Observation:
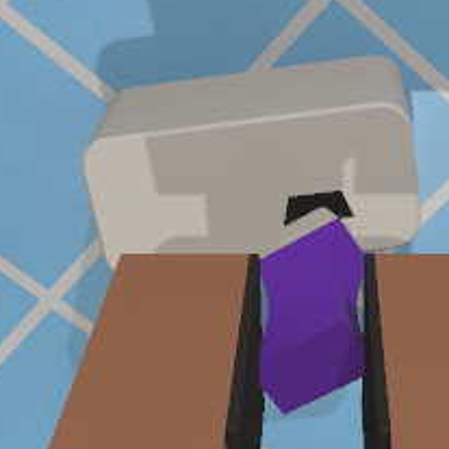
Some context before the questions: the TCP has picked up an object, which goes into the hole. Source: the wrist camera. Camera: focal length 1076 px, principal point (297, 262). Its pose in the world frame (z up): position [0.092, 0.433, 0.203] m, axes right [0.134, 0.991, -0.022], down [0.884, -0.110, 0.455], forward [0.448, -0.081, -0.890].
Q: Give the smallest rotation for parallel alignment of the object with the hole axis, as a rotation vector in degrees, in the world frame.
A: [0, -5, 0]
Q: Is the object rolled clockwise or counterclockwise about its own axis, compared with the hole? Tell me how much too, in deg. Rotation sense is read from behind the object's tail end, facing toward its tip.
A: counterclockwise, 24°
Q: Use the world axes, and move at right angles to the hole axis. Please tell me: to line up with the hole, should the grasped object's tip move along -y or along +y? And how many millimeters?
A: +y, 0.3 mm
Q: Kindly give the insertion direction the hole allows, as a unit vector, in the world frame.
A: [0.00, 0.00, -1.00]
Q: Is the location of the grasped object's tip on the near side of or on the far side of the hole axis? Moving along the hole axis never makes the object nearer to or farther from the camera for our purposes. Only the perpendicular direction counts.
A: near side
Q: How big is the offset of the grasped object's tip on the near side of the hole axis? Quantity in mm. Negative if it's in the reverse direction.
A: 2.7
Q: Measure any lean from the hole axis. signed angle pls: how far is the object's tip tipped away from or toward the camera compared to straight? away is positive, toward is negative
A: -5°
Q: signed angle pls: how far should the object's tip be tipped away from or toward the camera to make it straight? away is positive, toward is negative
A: +5°
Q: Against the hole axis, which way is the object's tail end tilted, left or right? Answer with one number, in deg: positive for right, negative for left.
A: 1
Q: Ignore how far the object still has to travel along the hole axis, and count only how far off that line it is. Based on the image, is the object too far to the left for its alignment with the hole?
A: Yes
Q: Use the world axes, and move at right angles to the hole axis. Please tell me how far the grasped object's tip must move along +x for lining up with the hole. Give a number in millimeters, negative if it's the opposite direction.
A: 2.8
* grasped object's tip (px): (311, 221)
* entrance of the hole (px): (316, 207)
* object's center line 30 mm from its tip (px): (313, 360)
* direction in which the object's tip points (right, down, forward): [0.01, -0.53, 0.85]
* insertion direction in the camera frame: [0.02, -0.45, 0.89]
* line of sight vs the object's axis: 30°
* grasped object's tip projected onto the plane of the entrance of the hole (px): (312, 189)
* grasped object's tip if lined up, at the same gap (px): (316, 240)
